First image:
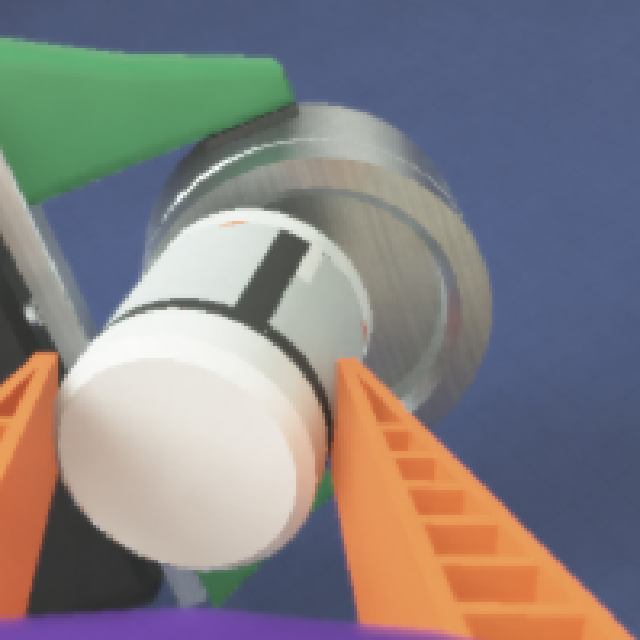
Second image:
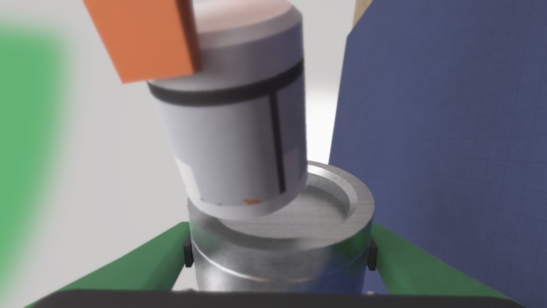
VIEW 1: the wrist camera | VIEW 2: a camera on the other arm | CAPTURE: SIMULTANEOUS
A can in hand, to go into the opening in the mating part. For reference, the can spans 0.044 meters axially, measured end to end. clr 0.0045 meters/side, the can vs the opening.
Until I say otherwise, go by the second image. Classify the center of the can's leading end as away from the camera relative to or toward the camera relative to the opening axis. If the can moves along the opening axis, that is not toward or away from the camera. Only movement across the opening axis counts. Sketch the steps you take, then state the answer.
The second image: leading end at (248, 178), opening at (280, 191)
The first image: leading end at (261, 309), opening at (313, 325)
Let g be the gap along the axis, d the offset away from the second image's camera, and s the offset to the right in the second image
s ≈ -9.5 mm
In the second image it looks 3.5 mm out along the axis: 0.88 g + 0.48 d + 0.03 s = 3.5
In the first image it looks -7.5 mm across the axis (right is positive): 0.98 d + 0.22 s = -7.5
Solving: g = 7.3 mm, d = -5.5 mm
=> Toward

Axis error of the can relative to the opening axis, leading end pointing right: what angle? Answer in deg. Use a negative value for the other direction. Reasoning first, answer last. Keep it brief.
Leading end at (248, 178)
30 mm back along its center line: (229, 80)
If it were straight, that would be at (244, 71)
The difference has a component of 12.8 px left
At about 4.16 px/mm, that's 12.8 / 4.16 = 3.1 mm
Its rear end leans asin(3.1 / 30) = 6° that way, so its leading end points right
=> 6

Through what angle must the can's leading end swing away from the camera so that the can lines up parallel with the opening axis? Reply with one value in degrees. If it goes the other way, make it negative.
-15
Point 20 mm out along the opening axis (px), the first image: (324, 387)
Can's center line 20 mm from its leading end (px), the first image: (227, 371)
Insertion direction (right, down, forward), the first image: [0.01, -0.46, 0.89]
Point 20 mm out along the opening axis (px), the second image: (280, 130)
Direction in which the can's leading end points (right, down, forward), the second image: [0.10, 0.80, 0.59]
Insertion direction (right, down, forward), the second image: [0.00, 0.93, 0.36]
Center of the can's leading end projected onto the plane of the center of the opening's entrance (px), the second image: (249, 200)
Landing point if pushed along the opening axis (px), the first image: (259, 288)

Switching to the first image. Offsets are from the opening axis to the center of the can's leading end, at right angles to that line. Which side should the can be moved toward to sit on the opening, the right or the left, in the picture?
right

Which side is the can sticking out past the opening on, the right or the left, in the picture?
left
